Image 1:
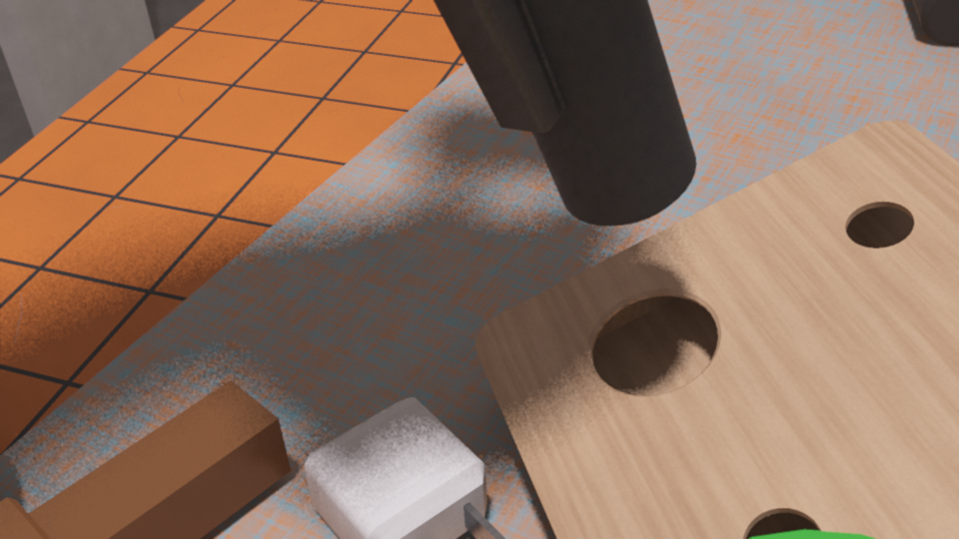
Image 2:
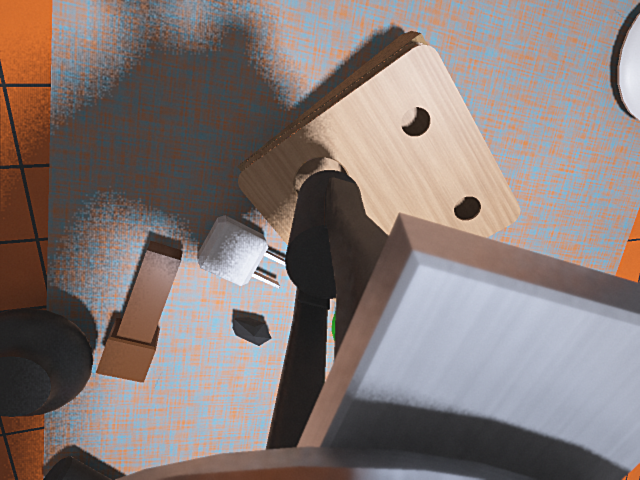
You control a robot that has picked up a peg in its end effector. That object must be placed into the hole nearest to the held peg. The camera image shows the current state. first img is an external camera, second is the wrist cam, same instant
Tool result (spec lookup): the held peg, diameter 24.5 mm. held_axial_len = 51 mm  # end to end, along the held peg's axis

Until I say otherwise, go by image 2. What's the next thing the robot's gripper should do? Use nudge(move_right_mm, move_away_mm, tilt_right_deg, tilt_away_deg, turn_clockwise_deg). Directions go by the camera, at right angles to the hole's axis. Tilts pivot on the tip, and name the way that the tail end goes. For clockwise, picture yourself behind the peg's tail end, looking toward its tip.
nudge(-3.4, 7.7, 1, 1, 0)
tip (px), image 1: x=630, y=184
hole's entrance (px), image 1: x=652, y=340
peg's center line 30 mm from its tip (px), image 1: x=579, y=48
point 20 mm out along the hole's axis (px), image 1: x=626, y=274
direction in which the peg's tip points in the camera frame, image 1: [0.36, 0.67, 0.65]
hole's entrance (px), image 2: x=321, y=184
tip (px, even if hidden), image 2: x=329, y=198
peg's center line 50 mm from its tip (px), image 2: x=327, y=265
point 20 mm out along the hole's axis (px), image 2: x=321, y=200
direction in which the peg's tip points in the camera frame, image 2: [0.03, -0.46, 0.89]
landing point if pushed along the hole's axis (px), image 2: x=329, y=168
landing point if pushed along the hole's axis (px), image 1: x=676, y=310
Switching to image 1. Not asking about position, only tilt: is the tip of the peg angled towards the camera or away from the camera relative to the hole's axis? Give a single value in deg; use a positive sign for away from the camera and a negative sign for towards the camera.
-1
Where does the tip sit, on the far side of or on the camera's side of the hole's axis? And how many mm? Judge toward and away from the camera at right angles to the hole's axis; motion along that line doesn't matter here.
far side, 5.4 mm
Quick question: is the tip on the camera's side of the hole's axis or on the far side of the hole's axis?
far side
